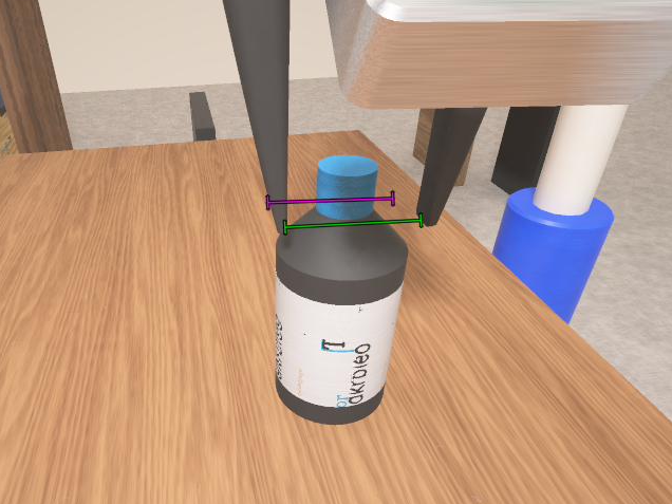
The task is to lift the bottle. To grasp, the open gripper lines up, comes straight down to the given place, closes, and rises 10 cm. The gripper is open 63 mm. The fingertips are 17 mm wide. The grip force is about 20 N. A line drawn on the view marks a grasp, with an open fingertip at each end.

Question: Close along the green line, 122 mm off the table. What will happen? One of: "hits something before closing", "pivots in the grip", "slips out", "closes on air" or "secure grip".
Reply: slips out
